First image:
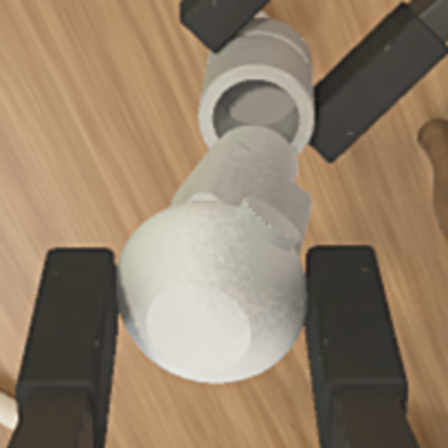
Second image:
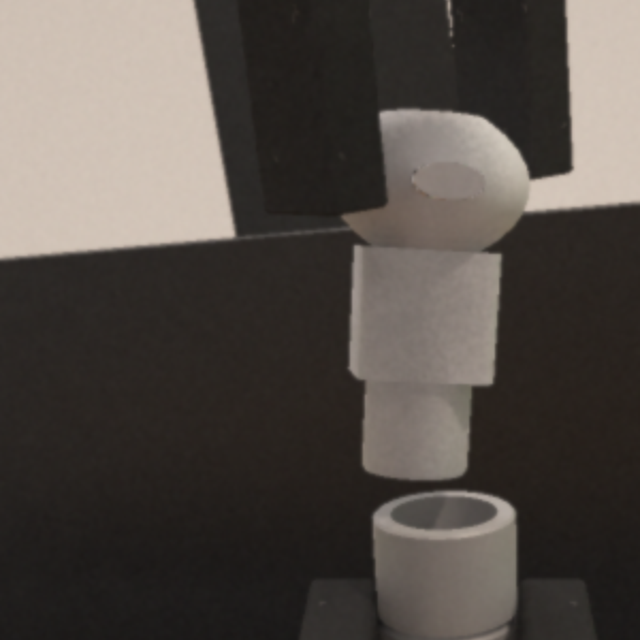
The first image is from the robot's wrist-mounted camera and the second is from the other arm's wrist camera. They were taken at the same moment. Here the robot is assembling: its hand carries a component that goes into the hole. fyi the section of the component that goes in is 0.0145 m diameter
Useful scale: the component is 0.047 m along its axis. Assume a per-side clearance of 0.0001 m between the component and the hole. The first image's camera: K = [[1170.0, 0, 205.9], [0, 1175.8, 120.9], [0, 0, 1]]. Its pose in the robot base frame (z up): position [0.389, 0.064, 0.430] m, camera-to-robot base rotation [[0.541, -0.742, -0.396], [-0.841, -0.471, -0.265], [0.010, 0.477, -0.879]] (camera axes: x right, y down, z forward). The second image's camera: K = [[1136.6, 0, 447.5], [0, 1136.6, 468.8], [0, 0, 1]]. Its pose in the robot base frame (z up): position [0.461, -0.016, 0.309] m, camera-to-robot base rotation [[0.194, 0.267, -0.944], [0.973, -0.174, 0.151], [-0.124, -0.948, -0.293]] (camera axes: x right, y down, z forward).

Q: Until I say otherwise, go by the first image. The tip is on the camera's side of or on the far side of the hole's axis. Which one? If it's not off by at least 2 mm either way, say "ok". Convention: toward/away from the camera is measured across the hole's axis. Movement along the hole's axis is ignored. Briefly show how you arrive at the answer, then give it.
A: The first image: tip at (255, 162), hole at (255, 119)
The second image: tip at (414, 469), hole at (444, 512)
Let g be the gap along the axis, d the offset away from the first image's camera, and s the offset to the right in the first image
s ≈ 0.4 mm
In the first image it looks 7.1 mm out along the axis: 0.43 g + 0.9 d = 7.1
In the second image it looks 6.0 mm out along the axis: 0.95 g + 0.24 d - 0.21 s = 6.0
Solving: g = 5.0 mm, d = 5.5 mm
Answer: far side
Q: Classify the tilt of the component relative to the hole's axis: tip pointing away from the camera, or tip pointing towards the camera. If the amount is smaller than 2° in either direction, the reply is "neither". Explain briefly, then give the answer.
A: Tip at (255, 162)
30 mm back along its center line: (222, 259)
If it were straight, that would be at (249, 260)
The difference has a component of 1.9 px away from the camera
At about 5.99 px/mm, that's 1.9 / 5.99 = 0.3 mm
Its tail end leans asin(0.3 / 30) = 1° that way, so its tip points towards the camera
Answer: neither
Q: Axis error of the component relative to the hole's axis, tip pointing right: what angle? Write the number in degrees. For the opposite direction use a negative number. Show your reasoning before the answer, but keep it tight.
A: Tip at (255, 162)
30 mm back along its center line: (222, 259)
If it were straight, that would be at (249, 260)
The difference has a component of 27.4 px left
At about 7.01 px/mm, that's 27.4 / 7.01 = 3.9 mm
Its tail end leans asin(3.9 / 30) = 7° that way, so its tip points right
Answer: 7
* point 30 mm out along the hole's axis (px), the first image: (250, 208)
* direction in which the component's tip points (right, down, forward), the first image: [0.20, -0.43, 0.88]
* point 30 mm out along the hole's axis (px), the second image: (436, 291)
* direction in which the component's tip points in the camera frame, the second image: [-0.06, 0.98, 0.19]
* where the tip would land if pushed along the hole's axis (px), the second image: (415, 504)
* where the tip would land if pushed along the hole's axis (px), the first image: (256, 149)
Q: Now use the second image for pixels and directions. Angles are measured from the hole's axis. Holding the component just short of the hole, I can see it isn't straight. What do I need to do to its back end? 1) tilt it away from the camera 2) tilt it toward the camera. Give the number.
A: 2
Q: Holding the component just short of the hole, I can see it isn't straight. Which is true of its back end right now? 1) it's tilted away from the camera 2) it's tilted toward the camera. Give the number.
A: 1
